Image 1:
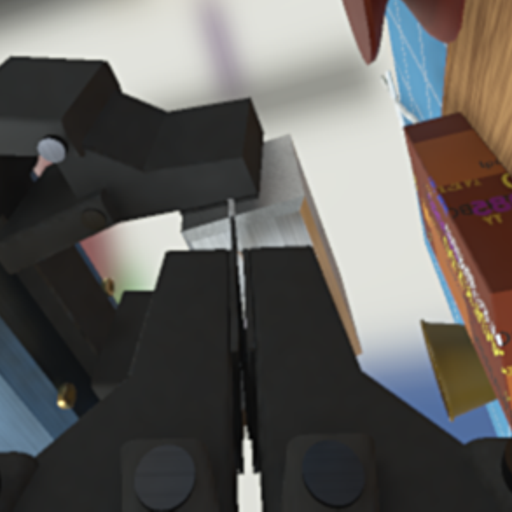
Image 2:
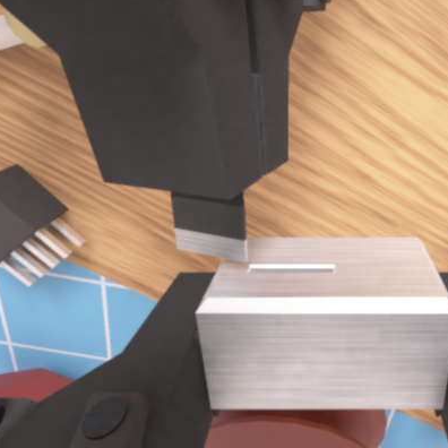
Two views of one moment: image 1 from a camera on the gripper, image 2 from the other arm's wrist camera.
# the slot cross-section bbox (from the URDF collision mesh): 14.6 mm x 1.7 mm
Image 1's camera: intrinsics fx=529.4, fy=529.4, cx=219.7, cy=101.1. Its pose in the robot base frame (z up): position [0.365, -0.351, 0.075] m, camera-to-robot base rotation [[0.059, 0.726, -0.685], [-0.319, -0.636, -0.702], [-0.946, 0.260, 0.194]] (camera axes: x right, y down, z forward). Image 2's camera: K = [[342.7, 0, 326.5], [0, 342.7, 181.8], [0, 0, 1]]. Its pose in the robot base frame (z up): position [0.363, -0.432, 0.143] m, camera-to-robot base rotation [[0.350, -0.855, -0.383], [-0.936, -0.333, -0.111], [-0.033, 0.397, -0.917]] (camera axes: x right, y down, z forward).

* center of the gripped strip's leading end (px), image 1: [232, 234]
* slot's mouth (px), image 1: [258, 281]
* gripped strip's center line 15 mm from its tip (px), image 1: [239, 309]
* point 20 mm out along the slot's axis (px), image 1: [268, 387]
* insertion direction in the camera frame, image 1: [0.00, -0.44, 0.90]
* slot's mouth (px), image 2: [291, 268]
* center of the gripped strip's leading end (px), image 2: [211, 254]
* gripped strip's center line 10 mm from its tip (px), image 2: [206, 200]
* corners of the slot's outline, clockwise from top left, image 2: [251, 265], [333, 265], [333, 271], [248, 271]
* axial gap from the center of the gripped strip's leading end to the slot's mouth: 2.9 mm
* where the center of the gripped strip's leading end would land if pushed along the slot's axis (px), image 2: [213, 268]
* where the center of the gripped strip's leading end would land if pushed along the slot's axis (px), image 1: [232, 222]
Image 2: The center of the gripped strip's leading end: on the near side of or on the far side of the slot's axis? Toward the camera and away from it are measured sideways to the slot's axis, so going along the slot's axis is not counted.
far side
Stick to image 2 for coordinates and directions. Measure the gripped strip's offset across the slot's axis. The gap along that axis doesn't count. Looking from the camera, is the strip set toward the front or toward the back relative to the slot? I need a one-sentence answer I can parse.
It is set toward the back.
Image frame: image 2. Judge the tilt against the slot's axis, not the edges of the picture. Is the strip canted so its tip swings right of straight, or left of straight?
Left
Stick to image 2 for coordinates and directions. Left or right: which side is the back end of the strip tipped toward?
Right
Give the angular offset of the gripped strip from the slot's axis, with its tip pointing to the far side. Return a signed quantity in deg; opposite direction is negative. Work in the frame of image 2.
-2
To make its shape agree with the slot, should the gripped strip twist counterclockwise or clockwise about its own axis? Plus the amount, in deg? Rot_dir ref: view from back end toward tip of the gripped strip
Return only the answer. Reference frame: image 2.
counterclockwise, 18°
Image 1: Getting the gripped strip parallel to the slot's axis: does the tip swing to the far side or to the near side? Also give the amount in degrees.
far side, 1°
